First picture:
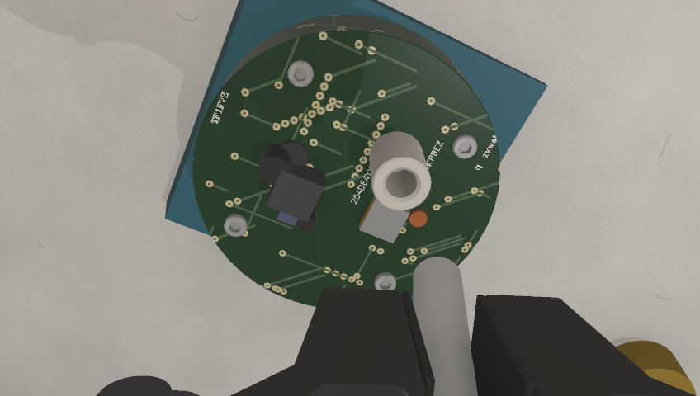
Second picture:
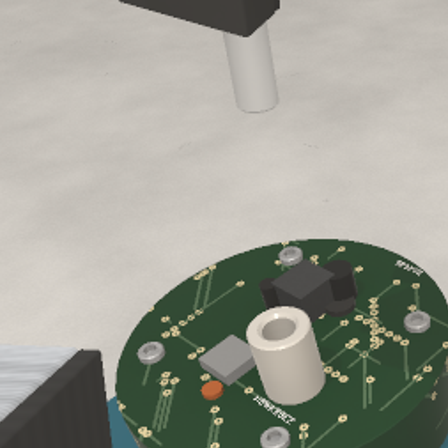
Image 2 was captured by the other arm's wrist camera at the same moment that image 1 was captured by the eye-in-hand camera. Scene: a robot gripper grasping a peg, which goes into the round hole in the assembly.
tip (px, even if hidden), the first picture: (437, 276)
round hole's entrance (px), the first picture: (401, 185)
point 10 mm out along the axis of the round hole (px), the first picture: (405, 205)
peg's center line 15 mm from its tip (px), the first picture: (441, 343)
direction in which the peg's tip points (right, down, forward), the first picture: [0.10, -0.42, 0.90]
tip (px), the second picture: (258, 105)
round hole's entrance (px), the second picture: (277, 326)
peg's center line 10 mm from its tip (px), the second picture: (247, 42)
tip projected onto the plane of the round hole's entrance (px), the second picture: (319, 333)
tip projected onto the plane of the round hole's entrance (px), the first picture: (405, 145)
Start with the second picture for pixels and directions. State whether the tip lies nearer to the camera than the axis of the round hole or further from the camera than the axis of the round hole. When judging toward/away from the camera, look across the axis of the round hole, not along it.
nearer
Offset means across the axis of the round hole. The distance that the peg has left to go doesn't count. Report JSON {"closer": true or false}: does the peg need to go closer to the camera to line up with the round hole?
{"closer": false}
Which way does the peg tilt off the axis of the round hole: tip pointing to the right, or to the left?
left
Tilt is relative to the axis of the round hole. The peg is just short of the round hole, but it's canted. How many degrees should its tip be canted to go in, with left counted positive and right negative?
-5°
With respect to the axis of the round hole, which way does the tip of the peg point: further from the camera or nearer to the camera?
nearer
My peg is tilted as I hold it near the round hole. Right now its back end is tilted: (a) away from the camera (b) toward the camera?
a
